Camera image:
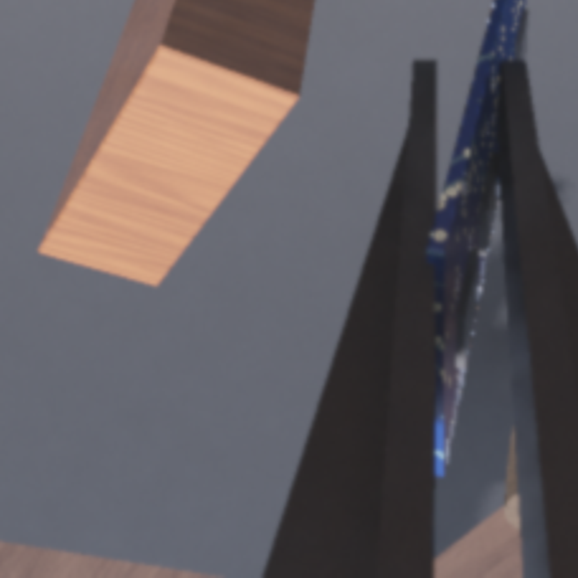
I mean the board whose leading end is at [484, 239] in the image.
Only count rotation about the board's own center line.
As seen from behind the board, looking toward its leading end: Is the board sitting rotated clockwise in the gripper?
Yes

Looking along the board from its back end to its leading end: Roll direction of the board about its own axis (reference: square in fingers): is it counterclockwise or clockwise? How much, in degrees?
12° clockwise

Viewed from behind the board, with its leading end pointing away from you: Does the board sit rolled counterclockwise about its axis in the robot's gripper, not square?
No
